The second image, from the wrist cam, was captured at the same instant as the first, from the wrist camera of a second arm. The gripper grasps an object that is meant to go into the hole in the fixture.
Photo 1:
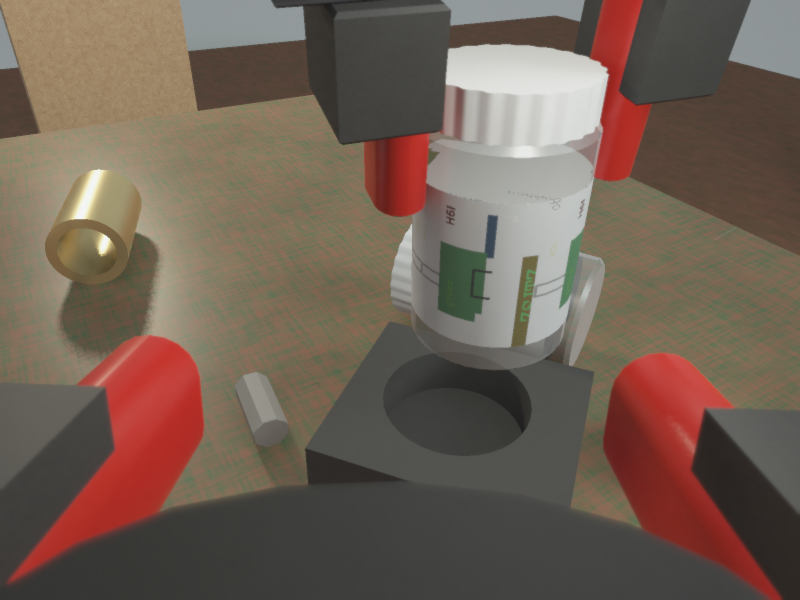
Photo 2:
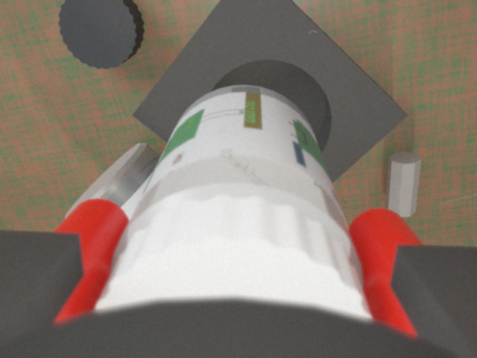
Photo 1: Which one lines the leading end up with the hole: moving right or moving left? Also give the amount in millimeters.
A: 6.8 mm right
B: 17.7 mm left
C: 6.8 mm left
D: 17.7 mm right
C

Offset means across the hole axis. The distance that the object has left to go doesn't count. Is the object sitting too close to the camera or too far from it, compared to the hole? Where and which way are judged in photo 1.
Too far

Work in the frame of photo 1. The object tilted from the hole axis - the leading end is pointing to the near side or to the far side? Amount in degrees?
1° to the far side

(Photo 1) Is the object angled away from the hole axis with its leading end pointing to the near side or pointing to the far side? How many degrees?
1° to the far side

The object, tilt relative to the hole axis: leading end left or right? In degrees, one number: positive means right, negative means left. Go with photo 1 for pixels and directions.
2

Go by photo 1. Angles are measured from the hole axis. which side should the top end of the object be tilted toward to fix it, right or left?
right
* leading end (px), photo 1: (486, 324)
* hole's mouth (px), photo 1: (457, 398)
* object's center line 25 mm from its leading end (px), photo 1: (492, 259)
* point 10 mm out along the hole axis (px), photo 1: (459, 377)
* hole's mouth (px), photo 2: (266, 125)
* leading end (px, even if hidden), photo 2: (243, 155)
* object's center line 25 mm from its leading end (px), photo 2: (241, 190)
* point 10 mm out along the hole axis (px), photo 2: (266, 133)
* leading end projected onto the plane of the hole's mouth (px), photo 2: (247, 124)
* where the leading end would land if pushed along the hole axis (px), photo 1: (476, 394)
